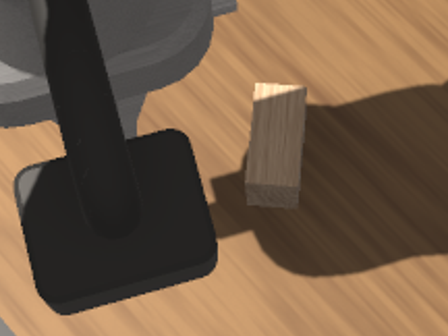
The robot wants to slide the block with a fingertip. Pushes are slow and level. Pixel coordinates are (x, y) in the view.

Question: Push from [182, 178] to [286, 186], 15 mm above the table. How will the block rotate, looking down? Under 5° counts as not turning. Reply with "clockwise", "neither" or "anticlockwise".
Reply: anticlockwise
